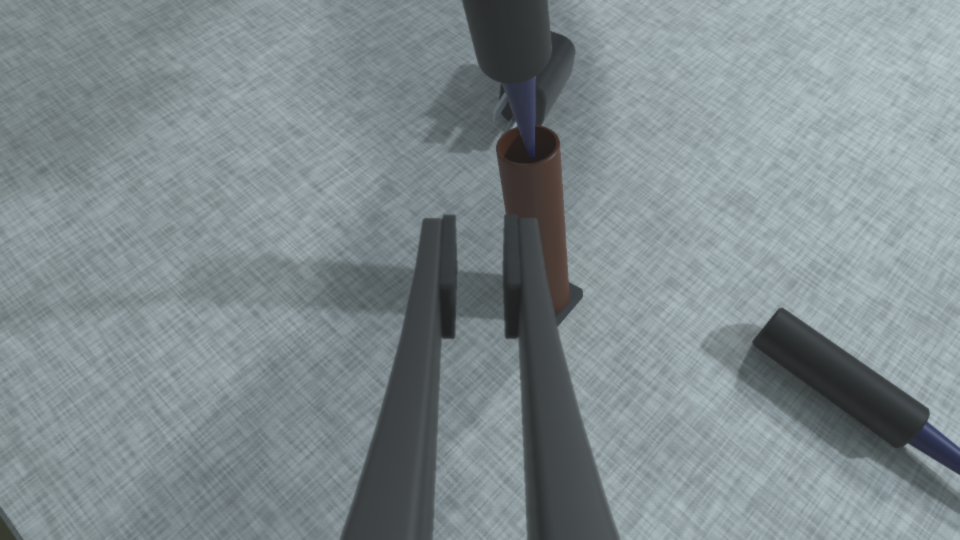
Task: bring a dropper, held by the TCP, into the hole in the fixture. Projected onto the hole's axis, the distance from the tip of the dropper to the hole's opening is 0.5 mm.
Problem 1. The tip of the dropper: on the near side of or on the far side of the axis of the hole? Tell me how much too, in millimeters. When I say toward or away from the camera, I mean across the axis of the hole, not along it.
Near side, 5.8 mm
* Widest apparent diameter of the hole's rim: 57 px
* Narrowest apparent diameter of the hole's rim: 37 px
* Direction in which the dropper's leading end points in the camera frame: [0.15, 0.32, 0.94]
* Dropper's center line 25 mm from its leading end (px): (524, 113)
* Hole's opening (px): (527, 144)
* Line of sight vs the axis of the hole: 50.0°

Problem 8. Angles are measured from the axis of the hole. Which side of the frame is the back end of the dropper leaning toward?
Left

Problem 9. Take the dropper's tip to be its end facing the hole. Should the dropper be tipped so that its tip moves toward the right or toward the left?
Its tip should move toward the left.

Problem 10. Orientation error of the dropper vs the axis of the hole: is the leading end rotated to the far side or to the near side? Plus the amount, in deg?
Far side, 21.1°

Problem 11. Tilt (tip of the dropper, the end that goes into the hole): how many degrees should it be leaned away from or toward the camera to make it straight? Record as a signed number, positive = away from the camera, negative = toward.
-21.1°
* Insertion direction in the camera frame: [0.13, 0.64, 0.76]
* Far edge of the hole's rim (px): (525, 126)
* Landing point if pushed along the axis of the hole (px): (531, 155)
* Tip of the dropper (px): (531, 154)
